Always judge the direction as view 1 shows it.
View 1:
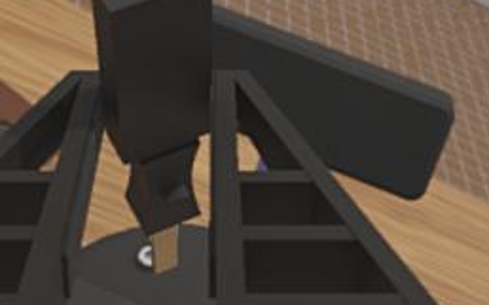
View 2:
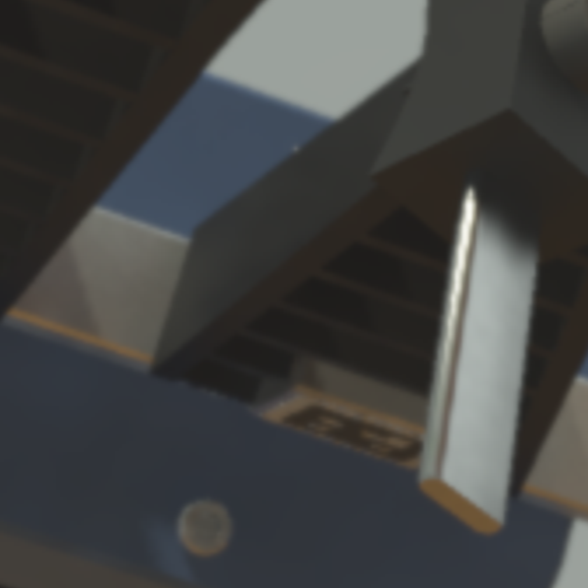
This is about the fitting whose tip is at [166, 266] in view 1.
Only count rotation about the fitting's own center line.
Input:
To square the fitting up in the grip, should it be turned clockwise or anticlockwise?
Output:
clockwise
